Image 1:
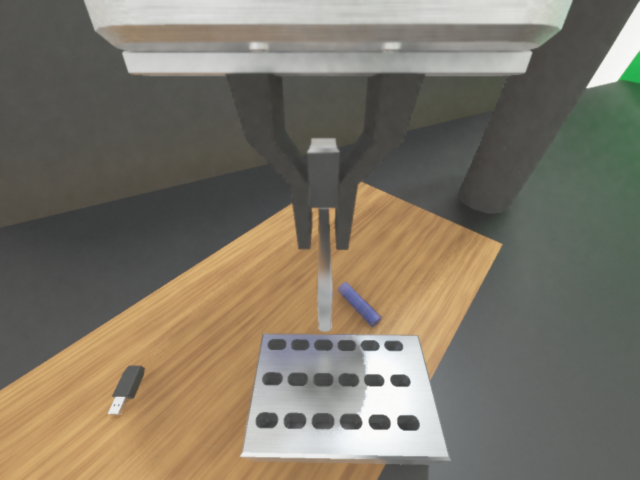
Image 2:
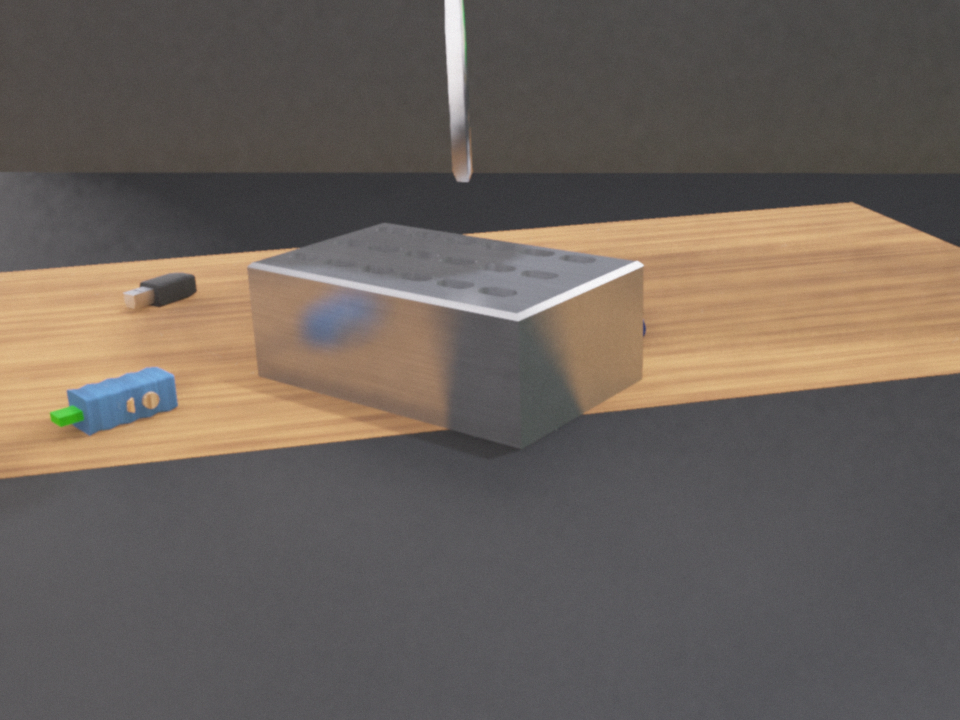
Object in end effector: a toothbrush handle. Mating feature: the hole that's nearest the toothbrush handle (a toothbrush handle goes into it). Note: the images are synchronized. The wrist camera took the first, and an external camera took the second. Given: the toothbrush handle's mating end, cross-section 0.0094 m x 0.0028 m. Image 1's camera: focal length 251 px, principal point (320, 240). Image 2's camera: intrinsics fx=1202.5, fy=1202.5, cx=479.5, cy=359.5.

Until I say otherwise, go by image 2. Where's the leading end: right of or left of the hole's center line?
Right
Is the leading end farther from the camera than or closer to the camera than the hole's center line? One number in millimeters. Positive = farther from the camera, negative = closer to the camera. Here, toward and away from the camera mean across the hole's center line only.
0.3
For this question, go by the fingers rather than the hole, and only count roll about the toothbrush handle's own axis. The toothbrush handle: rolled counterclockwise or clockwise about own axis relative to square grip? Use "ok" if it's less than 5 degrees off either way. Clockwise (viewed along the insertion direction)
ok
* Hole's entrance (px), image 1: (323, 345)
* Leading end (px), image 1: (324, 330)
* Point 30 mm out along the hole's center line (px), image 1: (323, 328)
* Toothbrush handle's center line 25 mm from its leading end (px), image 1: (324, 314)
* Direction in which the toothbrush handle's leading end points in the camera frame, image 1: [0.02, 0.70, 0.72]
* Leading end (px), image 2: (462, 181)
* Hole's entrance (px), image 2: (461, 240)
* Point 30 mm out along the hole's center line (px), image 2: (458, 167)
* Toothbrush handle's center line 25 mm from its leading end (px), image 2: (459, 118)
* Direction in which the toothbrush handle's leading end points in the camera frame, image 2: [0.04, 0.94, 0.33]
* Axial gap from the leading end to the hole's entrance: 24.3 mm
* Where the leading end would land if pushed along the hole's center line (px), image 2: (465, 240)
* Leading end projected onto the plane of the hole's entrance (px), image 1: (324, 343)
